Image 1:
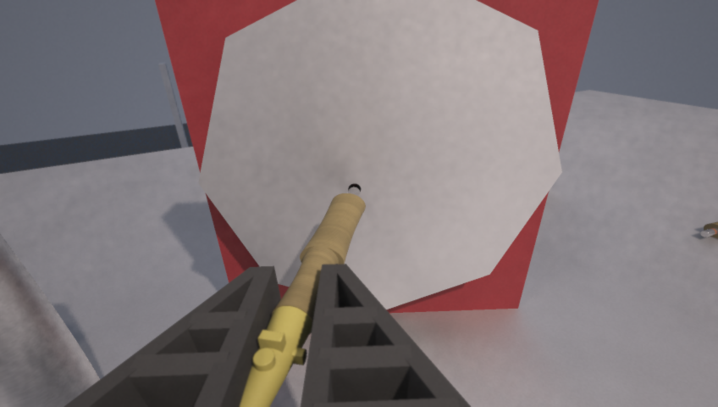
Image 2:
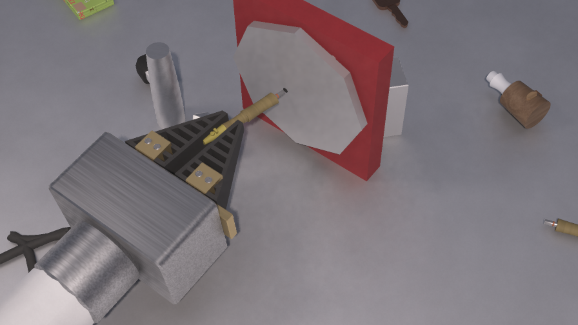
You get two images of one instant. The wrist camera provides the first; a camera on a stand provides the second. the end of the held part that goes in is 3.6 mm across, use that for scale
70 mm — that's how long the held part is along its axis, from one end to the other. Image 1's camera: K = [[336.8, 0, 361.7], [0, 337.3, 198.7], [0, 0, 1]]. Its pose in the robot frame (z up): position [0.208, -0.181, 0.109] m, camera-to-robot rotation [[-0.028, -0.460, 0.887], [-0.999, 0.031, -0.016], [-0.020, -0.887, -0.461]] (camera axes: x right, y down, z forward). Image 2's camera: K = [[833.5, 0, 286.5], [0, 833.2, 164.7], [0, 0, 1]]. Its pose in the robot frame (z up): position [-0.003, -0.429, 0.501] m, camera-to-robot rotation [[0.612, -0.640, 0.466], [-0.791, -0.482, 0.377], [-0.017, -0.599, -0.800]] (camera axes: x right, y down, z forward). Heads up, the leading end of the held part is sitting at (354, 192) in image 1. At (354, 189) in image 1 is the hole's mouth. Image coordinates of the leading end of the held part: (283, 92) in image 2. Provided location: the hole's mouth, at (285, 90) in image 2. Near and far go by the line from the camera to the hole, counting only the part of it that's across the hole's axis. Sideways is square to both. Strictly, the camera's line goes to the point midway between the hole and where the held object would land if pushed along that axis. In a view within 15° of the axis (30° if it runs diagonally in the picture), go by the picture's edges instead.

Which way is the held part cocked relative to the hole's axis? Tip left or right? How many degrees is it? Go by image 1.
Right, 12°
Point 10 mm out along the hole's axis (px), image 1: (354, 204)
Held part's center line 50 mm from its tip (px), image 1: (296, 312)
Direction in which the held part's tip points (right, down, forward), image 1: [0.19, -0.45, 0.87]
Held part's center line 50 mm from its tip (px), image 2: (227, 127)
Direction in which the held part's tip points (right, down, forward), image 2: [0.77, -0.52, 0.38]
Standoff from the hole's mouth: 0.20 cm
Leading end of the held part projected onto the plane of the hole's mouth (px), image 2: (285, 90)
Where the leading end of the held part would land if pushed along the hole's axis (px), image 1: (354, 189)
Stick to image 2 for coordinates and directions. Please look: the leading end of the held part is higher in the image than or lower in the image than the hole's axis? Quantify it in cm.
0.00 cm
